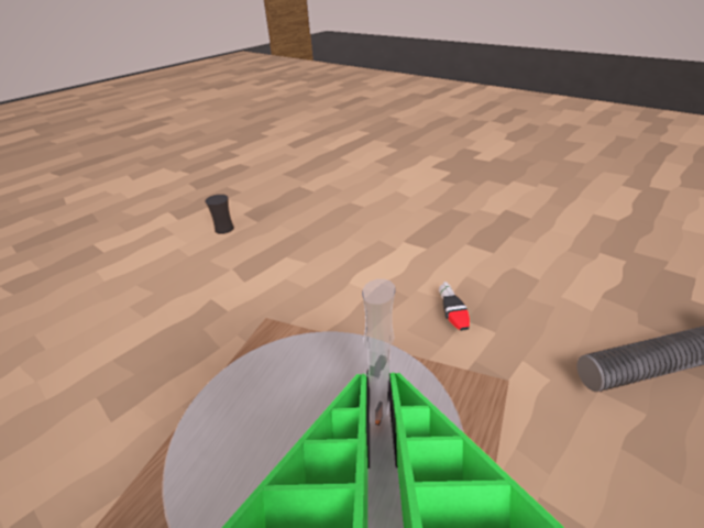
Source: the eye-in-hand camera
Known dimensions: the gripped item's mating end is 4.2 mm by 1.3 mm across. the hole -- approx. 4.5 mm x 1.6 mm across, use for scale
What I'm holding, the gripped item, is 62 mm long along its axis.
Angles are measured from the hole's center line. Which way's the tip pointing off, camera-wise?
Away from the camera.
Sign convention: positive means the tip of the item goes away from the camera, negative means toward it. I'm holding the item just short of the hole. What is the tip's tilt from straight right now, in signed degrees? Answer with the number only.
2.0
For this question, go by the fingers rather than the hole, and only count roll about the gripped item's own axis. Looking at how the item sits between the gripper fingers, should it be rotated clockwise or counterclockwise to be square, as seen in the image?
Counterclockwise
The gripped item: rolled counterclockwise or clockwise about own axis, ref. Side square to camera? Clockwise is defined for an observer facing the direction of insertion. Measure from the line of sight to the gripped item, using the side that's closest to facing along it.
Clockwise
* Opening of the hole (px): (379, 419)
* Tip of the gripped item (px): (379, 419)
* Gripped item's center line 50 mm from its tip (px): (378, 322)
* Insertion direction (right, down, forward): [0.05, 0.80, 0.60]
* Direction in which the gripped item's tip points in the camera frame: [0.04, 0.78, 0.62]
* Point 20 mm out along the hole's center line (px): (378, 384)
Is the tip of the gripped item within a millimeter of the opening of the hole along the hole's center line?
Yes
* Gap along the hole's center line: 0.2 mm
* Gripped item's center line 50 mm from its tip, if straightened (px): (376, 318)
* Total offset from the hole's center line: 0.0 mm
